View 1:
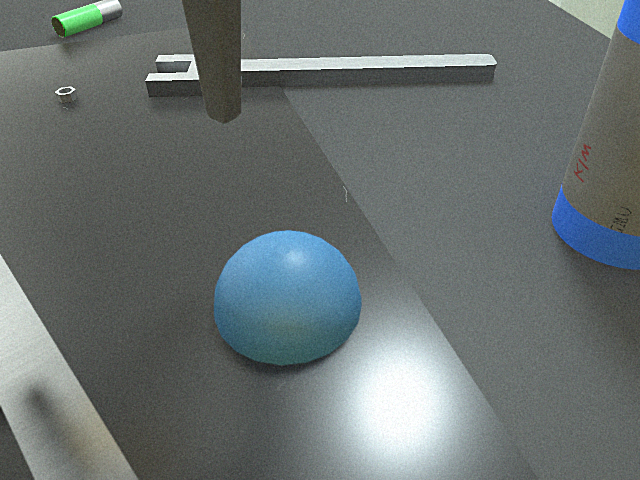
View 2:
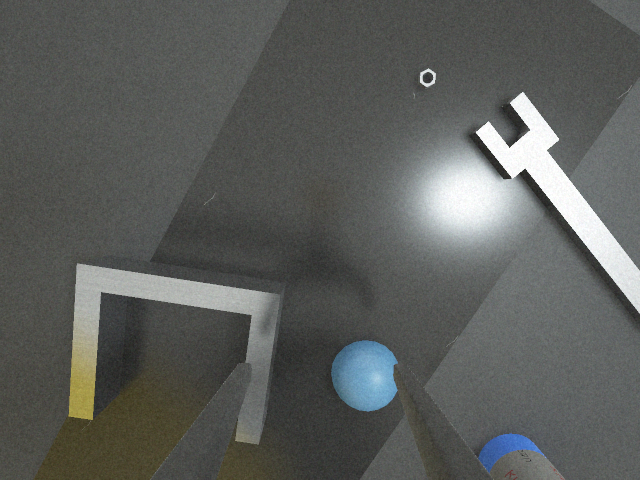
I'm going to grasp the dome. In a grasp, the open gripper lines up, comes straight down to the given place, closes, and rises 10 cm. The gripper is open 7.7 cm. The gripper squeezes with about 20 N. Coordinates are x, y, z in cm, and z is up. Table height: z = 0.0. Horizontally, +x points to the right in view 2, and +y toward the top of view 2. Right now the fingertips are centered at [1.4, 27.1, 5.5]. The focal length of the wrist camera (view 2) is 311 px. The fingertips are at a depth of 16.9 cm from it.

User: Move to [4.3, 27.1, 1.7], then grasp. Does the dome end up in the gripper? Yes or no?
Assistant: No
